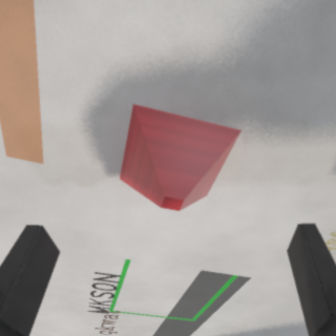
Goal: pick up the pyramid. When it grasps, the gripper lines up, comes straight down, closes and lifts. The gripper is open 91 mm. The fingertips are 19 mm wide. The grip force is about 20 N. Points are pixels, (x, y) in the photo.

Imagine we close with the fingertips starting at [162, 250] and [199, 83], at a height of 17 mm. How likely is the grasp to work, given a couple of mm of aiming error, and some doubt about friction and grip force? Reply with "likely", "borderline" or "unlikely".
borderline
